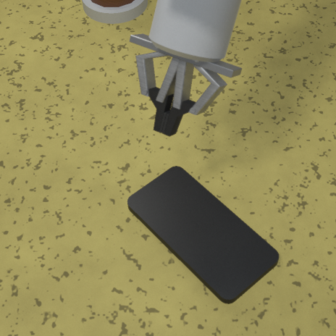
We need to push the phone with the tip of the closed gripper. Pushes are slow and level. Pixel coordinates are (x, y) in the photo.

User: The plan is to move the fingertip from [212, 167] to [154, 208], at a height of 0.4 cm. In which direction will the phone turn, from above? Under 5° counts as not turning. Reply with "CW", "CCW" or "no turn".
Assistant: CCW
